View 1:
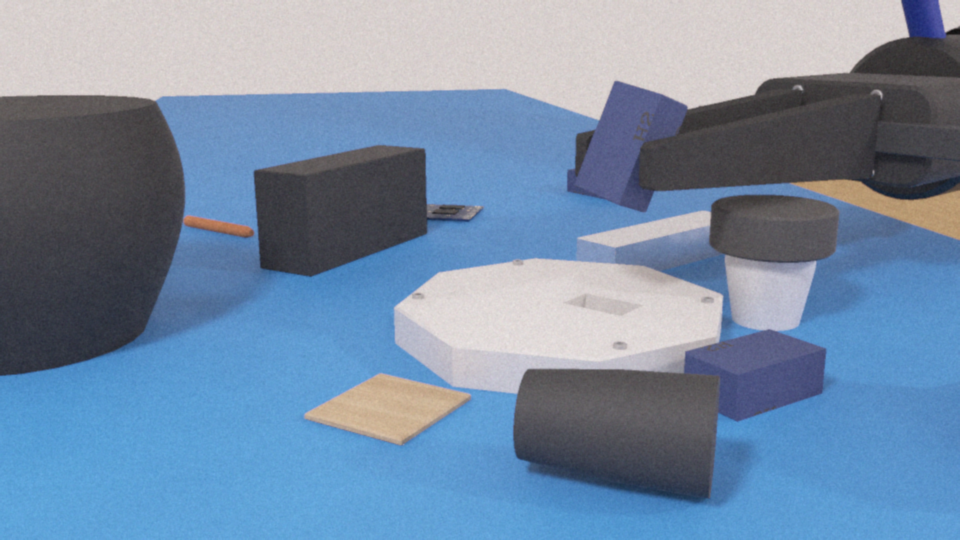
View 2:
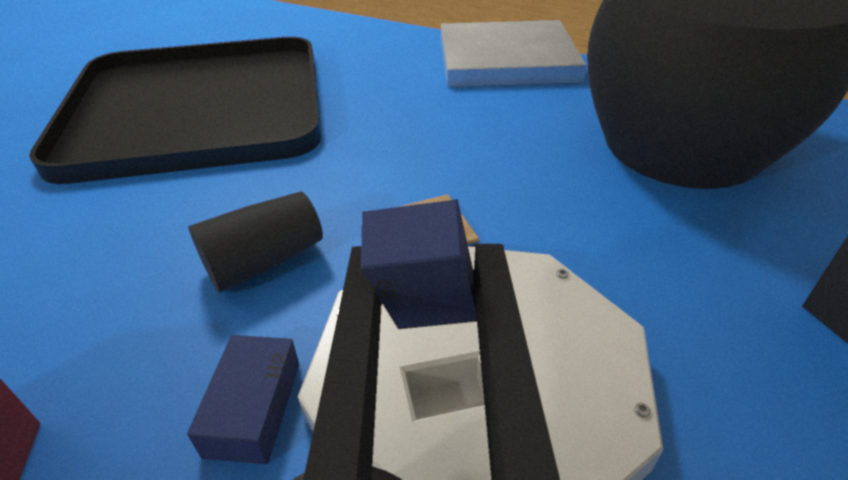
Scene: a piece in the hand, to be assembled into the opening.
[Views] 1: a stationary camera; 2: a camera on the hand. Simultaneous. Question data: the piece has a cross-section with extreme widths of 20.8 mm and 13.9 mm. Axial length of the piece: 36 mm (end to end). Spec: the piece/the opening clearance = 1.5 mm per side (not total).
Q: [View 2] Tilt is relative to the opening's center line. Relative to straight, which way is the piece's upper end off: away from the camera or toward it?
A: Its upper end is off toward the camera.
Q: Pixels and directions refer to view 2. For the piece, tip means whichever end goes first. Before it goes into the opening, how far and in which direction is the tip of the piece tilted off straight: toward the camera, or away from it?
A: 19° away from the camera
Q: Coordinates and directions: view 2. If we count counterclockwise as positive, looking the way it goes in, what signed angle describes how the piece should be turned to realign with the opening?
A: 12°
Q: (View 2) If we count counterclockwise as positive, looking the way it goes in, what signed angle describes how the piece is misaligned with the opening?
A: -12°
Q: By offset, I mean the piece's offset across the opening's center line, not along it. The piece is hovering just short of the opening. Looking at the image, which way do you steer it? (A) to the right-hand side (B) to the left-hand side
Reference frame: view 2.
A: A
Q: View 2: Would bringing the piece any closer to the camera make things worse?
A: No
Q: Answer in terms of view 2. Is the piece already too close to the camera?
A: No
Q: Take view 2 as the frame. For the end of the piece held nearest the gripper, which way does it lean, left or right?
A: left
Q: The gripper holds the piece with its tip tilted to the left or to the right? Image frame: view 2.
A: The tip is tilted to the right.
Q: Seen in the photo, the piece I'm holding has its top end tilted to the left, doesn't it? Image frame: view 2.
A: Yes
